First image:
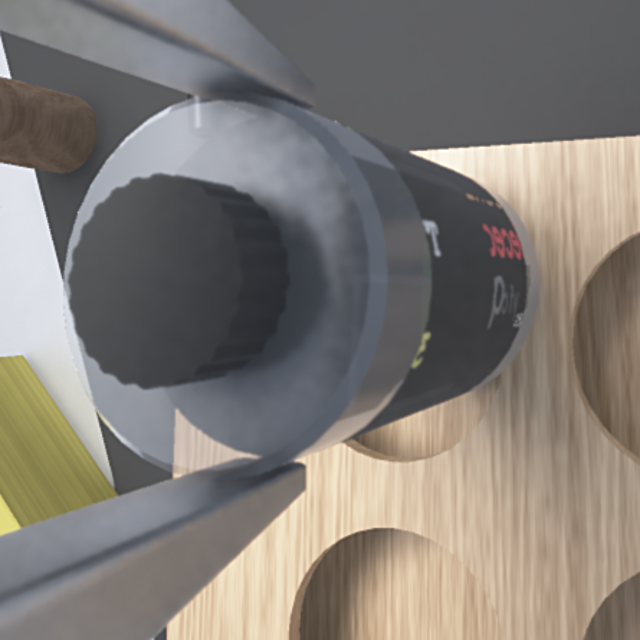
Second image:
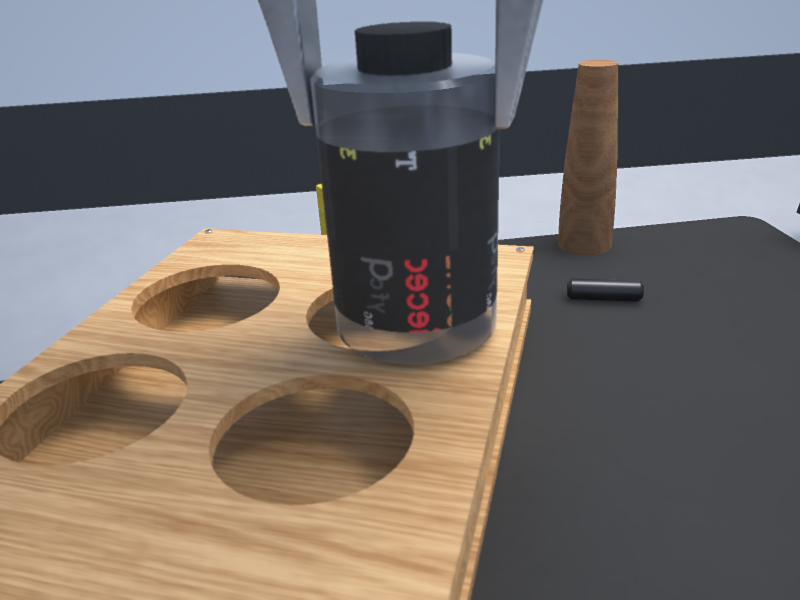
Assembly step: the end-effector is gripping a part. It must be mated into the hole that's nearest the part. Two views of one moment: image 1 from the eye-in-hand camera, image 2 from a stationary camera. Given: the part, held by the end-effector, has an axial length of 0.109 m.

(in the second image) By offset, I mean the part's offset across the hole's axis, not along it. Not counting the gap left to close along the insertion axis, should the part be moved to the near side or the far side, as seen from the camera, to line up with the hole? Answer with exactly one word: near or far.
far
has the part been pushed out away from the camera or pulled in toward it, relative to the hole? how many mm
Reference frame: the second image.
pulled in toward the camera, 15.7 mm
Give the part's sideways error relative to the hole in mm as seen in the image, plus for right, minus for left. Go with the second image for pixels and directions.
+12.7 mm
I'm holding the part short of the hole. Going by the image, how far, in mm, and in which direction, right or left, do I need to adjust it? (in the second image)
12.7 mm, left
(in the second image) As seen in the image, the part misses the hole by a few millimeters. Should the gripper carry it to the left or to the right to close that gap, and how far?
To the left, 12.7 mm
